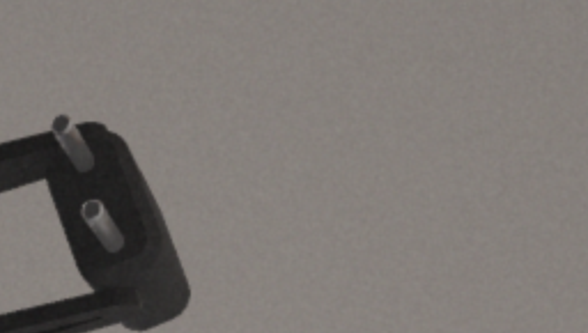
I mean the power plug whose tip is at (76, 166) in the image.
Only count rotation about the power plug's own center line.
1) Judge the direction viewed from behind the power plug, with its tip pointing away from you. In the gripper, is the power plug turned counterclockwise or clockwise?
clockwise

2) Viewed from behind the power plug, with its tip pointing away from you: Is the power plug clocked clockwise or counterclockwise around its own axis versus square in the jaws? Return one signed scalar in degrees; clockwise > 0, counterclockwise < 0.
9

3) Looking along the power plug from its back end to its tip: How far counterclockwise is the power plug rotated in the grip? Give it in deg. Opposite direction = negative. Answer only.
-9
